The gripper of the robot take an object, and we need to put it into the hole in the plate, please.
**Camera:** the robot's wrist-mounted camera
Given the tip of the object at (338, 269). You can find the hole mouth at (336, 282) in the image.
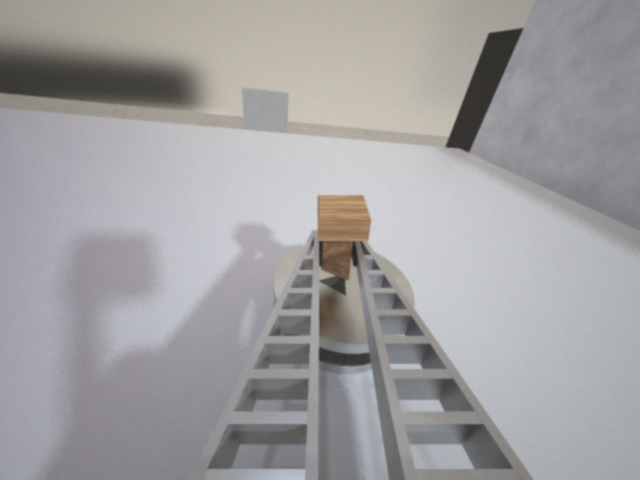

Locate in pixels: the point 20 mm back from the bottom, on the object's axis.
(340, 242)
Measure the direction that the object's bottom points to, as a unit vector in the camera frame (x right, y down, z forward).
[0.00, 0.81, 0.59]
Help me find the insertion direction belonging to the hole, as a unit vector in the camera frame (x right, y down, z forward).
[-0.11, 0.82, 0.56]
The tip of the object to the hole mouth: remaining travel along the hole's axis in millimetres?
10.3 mm
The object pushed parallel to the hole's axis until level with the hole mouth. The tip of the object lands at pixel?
(336, 282)
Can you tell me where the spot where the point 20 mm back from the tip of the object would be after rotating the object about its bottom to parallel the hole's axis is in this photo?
(344, 242)
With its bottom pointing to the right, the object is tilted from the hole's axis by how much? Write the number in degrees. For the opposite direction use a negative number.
6
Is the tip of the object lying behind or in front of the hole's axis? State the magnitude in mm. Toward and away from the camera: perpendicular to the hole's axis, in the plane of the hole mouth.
behind, 0.5 mm
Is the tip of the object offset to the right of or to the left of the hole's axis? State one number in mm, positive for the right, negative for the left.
-0.2
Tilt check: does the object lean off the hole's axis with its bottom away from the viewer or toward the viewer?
away
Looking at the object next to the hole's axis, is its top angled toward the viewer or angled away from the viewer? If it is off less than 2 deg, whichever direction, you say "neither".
toward
